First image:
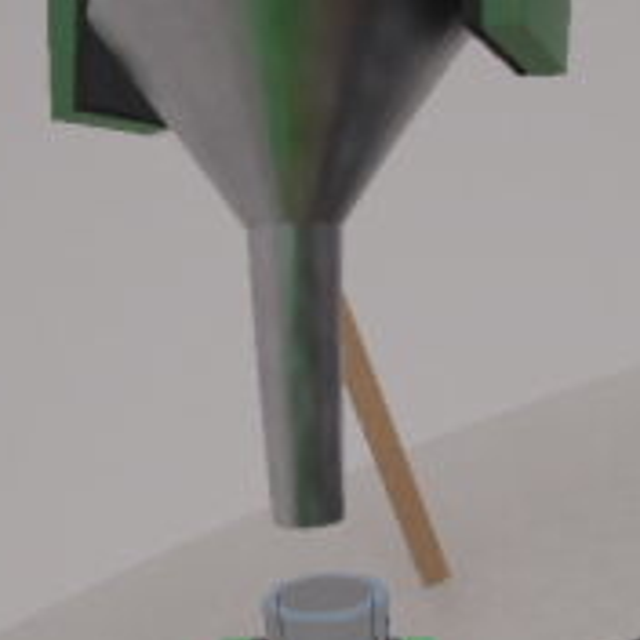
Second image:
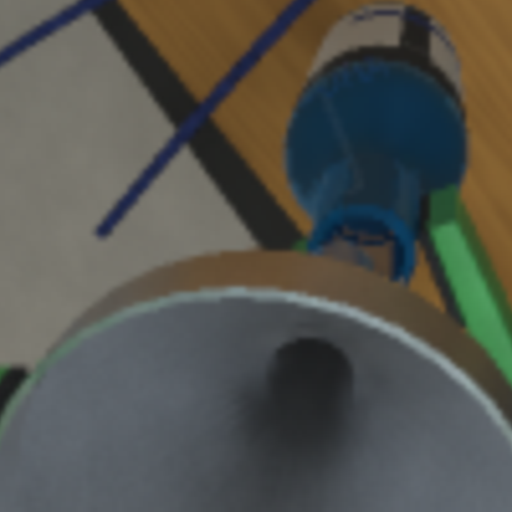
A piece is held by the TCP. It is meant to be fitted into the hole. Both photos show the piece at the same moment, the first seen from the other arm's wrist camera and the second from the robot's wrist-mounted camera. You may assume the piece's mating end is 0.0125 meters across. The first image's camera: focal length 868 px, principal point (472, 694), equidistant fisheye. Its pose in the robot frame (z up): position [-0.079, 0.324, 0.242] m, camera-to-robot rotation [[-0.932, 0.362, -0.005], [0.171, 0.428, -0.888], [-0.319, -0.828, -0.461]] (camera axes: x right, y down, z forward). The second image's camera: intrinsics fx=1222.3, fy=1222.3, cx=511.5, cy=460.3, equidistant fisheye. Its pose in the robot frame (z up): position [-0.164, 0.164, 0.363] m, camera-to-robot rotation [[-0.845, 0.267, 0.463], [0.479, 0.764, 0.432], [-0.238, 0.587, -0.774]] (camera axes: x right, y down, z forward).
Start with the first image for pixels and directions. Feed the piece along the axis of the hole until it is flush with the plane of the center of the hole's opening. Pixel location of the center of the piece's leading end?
(313, 588)
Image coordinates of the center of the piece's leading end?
(308, 519)
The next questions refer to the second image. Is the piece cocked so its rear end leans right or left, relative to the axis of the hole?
Left
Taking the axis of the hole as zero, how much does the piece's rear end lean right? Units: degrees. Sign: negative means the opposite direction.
-2
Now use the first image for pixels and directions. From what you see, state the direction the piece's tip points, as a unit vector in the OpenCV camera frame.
[0.01, 0.91, 0.42]
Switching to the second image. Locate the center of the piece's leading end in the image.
(341, 272)
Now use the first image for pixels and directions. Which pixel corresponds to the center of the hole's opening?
(324, 594)
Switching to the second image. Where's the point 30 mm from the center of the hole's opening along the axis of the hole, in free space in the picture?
(351, 337)
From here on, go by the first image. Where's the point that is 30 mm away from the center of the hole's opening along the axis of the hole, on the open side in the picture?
(311, 377)
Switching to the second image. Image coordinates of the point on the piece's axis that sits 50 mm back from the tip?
(299, 418)
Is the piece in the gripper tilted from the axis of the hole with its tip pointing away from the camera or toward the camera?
Away
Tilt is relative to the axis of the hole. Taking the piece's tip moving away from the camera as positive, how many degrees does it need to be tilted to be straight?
-3°
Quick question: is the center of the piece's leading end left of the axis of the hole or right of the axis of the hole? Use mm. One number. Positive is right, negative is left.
-2.7
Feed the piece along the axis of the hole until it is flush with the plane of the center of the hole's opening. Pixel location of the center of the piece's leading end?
(345, 248)
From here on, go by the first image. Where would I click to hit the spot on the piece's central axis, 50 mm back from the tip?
(293, 153)
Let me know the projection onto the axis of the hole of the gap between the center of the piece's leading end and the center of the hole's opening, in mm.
10.1 mm
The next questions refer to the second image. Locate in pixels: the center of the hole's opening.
(361, 256)
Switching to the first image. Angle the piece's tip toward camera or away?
away
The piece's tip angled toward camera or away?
toward
